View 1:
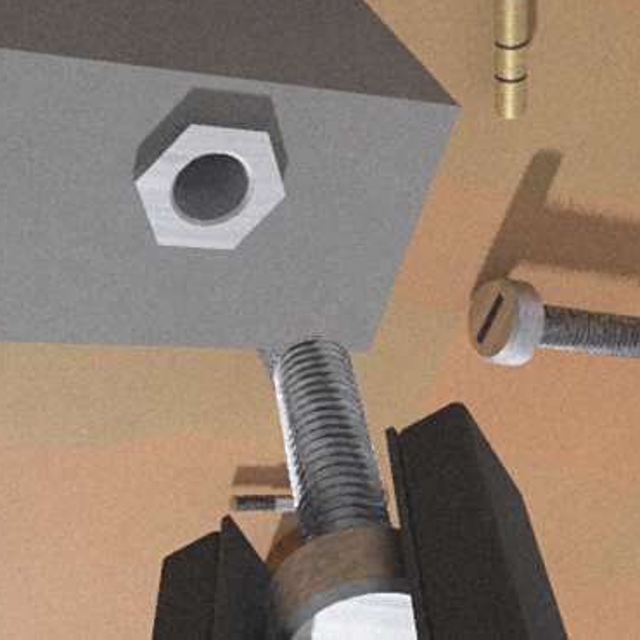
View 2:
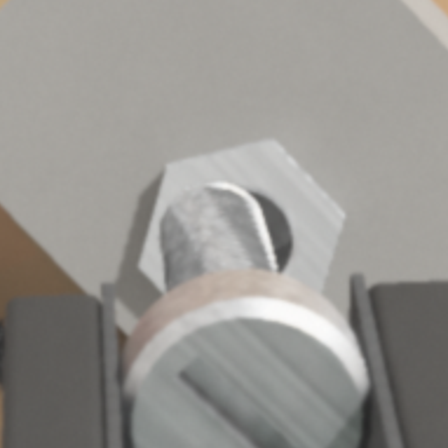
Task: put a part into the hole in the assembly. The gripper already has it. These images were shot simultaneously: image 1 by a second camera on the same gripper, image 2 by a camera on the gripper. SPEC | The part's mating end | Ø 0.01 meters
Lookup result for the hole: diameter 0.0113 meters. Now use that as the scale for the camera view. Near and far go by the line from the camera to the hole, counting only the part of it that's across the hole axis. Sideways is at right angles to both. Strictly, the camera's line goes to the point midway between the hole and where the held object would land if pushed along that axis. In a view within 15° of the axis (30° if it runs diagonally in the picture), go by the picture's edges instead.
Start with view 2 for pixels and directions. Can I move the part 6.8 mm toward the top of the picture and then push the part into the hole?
No. That move goes the wrong way. Tilt the part's rear end 9 deg to the left and 9 deg toward the top of the picture, pivoting on its tip. Shift the part 6.8 mm toward the bottom of the picture. Then slide it straight in.
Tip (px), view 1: x=312, y=366
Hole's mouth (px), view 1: x=212, y=189
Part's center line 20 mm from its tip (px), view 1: x=334, y=474
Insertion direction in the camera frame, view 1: [-0.33, -0.50, 0.80]
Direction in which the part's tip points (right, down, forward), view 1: [-0.12, -0.47, 0.87]
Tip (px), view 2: x=211, y=230
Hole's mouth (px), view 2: x=240, y=242
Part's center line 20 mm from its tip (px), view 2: x=225, y=305
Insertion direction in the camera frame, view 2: [0.16, -0.26, 0.95]
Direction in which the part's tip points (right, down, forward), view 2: [0.01, -0.41, 0.91]
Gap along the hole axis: 34.3 mm
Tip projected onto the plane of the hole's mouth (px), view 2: x=241, y=179
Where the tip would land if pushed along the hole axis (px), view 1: x=235, y=219
